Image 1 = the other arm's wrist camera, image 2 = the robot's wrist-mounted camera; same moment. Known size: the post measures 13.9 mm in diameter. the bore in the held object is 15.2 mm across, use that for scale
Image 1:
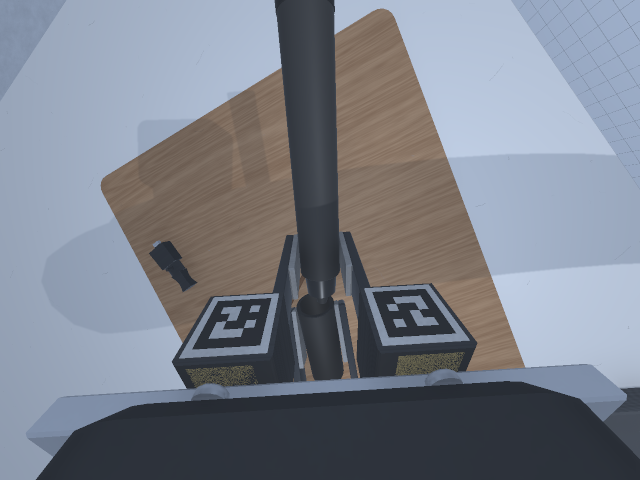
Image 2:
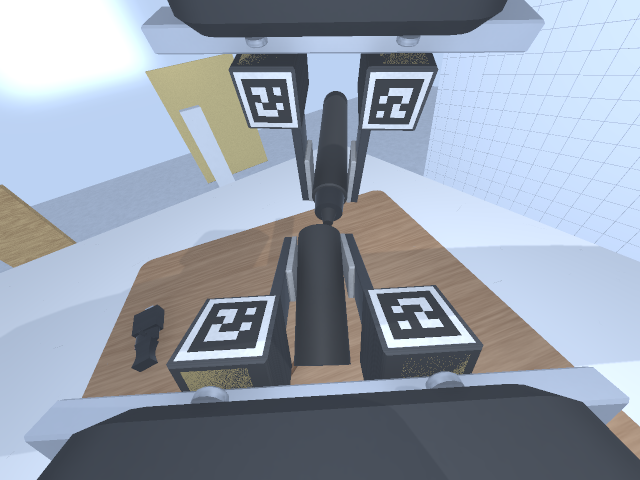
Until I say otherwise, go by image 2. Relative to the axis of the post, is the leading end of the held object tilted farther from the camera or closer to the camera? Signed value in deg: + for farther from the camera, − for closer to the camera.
-3.3
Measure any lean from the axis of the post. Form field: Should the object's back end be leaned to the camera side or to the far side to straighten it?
The back end should be leaned 3.3° to the camera side.
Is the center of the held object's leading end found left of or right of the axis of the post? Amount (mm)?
Left, 3.3 mm
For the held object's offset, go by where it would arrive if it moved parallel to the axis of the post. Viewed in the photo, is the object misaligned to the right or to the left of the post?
Left
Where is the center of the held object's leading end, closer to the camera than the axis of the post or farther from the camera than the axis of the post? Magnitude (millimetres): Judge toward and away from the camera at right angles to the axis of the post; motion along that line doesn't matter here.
Farther, 4.0 mm
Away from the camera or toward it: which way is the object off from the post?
away
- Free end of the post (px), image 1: [322, 301]
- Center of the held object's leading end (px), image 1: [315, 303]
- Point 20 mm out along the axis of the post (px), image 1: [324, 334]
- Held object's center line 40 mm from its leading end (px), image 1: [325, 359]
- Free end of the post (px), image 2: [327, 223]
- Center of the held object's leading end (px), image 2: [319, 235]
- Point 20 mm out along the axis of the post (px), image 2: [325, 264]
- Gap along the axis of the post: 3.9 mm
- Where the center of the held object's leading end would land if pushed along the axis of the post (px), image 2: [319, 228]
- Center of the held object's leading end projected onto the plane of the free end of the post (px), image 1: [314, 296]
